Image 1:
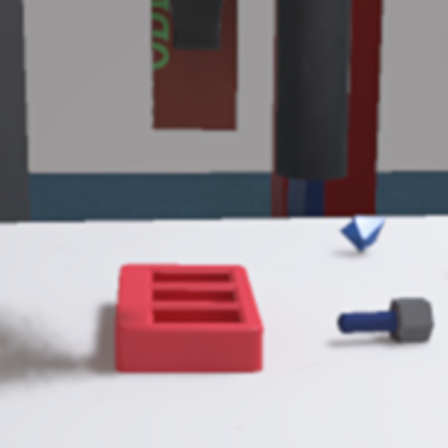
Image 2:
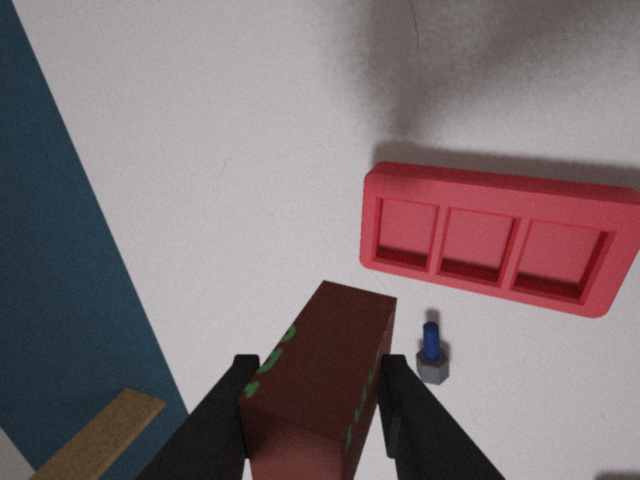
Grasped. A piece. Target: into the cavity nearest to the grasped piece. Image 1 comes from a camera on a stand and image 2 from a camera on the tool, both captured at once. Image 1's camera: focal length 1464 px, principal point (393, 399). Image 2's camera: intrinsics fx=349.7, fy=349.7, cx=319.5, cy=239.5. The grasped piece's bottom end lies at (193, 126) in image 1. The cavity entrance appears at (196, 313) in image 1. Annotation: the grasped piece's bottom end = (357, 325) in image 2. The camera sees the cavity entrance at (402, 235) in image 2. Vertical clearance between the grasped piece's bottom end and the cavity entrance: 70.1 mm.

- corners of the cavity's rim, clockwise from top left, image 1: (152, 304), (238, 305), (242, 321), (152, 321)
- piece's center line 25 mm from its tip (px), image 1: (193, 56)
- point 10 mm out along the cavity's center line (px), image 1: (196, 287)
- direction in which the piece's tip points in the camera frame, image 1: [-0.04, 0.95, 0.30]
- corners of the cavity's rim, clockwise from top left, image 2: (379, 199), (435, 208), (425, 269), (374, 258)
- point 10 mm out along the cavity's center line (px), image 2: (398, 244)
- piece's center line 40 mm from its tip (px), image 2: (303, 436)
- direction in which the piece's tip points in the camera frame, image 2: [0.39, -0.44, 0.81]
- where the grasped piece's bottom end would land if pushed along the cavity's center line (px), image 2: (401, 233)
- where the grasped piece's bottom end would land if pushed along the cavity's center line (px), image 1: (193, 313)
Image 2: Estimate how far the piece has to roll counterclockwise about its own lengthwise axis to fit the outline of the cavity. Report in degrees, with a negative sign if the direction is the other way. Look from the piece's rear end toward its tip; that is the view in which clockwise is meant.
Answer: 0
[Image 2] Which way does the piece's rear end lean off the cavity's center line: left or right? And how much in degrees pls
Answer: 0°
